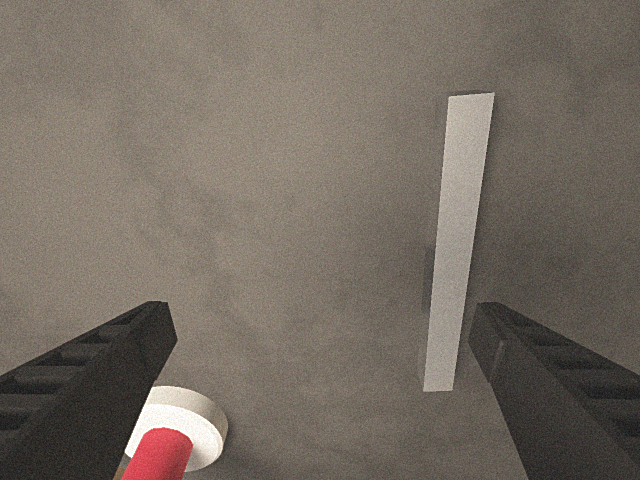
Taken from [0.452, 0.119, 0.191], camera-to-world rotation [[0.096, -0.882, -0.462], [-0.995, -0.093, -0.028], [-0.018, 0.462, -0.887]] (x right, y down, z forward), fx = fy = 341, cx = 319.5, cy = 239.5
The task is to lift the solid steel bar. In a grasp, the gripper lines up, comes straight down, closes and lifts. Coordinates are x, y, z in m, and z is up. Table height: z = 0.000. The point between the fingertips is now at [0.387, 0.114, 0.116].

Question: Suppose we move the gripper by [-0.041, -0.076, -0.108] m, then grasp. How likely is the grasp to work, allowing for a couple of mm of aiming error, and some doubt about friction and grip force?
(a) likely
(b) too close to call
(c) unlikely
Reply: a
